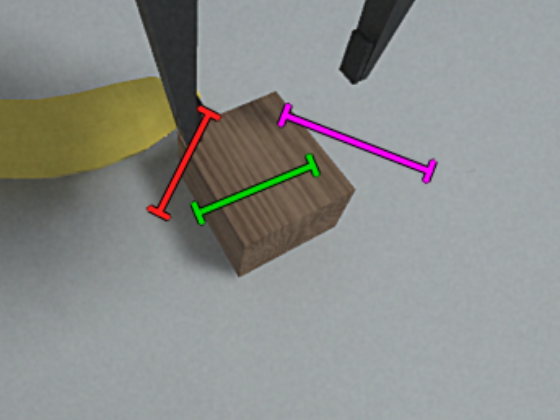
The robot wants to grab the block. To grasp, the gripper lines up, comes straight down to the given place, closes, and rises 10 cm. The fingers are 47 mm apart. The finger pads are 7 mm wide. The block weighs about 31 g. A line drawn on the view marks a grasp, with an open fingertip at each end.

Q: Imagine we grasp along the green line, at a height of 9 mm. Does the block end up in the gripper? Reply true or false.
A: true
